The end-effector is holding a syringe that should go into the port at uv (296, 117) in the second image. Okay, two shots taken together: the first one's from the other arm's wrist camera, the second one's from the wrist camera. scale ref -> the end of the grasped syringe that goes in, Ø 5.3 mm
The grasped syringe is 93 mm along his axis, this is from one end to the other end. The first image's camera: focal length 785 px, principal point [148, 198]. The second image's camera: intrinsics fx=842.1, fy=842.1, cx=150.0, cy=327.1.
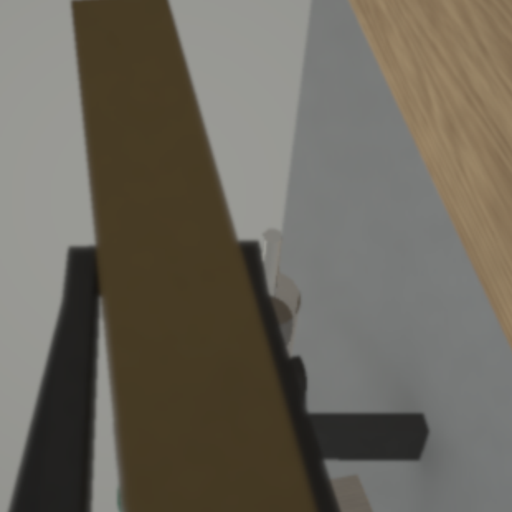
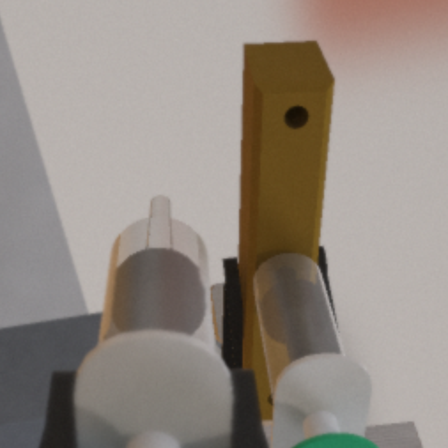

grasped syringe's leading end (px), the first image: [272, 235]
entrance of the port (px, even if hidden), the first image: [127, 136]
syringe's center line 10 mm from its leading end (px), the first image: [269, 261]
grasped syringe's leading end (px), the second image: [160, 204]
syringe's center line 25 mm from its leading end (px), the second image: [159, 261]
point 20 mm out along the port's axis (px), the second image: [309, 156]
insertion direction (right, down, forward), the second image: [0.00, -0.61, 0.79]
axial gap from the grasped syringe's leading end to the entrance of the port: 30.1 mm
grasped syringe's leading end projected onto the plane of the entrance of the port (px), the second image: [159, 141]
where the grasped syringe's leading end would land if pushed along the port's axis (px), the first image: [283, 133]
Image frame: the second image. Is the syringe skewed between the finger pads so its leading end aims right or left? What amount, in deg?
1° right
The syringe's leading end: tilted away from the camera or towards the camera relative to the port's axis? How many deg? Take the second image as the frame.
5° away
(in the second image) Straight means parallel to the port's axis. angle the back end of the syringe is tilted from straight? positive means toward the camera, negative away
+5°
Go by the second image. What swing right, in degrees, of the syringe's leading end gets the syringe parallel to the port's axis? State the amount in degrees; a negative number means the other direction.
0
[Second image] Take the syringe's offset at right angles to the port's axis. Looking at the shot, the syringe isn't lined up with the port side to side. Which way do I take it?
Right
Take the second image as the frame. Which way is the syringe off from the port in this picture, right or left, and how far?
Left, 32.2 mm
